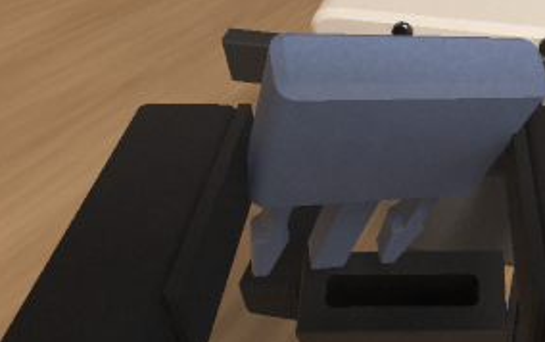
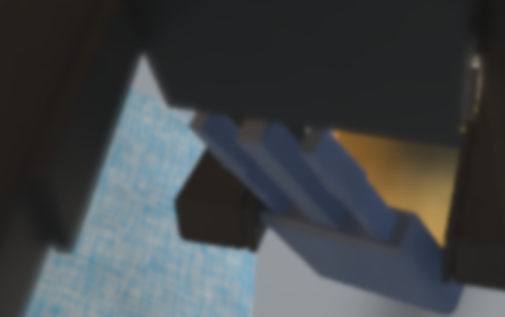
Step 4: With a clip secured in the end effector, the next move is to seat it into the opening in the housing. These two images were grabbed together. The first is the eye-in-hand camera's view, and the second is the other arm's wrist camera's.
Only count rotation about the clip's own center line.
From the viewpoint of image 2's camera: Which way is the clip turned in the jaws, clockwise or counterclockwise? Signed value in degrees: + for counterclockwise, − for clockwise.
-13
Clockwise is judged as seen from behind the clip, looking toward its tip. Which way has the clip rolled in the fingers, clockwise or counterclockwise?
Counterclockwise
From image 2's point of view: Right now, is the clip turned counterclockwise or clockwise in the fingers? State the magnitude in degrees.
Clockwise, 13°
